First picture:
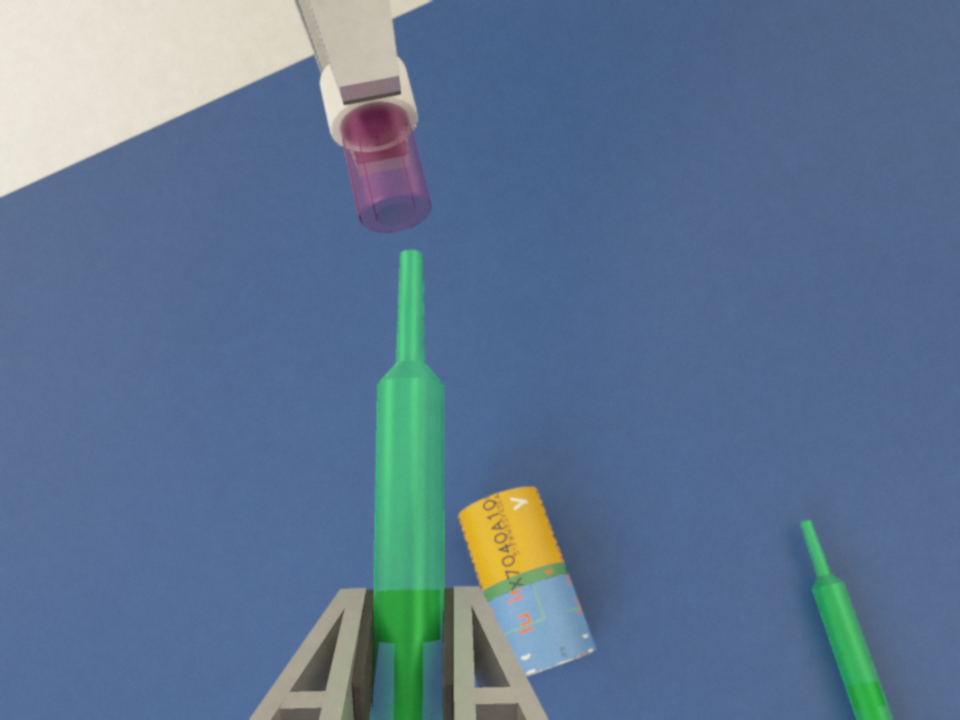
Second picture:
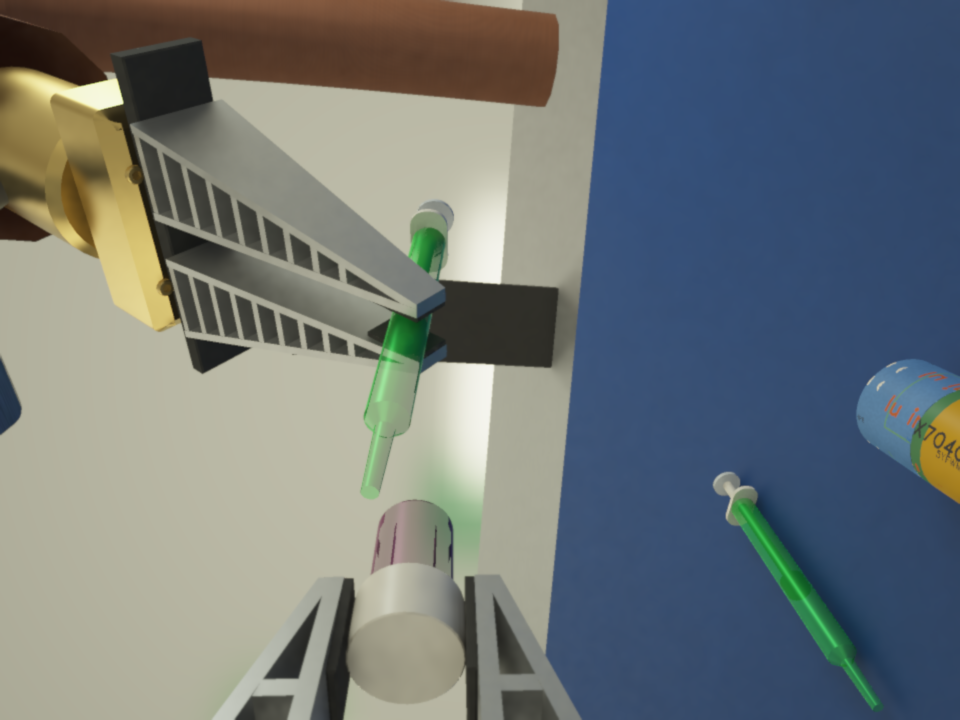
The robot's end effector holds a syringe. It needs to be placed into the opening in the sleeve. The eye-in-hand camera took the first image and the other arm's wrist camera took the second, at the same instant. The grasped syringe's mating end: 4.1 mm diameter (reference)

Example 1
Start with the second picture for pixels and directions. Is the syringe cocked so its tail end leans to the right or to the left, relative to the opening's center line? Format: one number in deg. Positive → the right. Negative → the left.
2.9
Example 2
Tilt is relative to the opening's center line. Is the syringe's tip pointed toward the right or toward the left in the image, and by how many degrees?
Toward the left, 2.9°
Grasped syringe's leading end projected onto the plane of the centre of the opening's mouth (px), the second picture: (362, 533)
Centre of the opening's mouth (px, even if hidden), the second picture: (415, 530)
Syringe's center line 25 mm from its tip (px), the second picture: (391, 401)
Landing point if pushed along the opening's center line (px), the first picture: (394, 185)
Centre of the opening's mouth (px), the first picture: (396, 214)
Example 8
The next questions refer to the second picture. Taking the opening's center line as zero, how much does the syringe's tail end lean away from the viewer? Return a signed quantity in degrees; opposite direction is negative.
-13.4
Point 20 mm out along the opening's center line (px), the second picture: (420, 464)
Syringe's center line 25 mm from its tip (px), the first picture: (410, 424)
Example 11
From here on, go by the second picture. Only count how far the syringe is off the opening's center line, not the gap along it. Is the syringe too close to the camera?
No.
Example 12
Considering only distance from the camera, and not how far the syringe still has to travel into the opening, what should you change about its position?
Move it closer to the camera
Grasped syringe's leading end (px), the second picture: (369, 492)
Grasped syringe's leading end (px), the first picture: (411, 254)
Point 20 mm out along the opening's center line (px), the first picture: (422, 327)
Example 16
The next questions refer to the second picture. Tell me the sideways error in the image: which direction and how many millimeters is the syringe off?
Left, 8 mm
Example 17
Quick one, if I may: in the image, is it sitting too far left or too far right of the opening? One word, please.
left
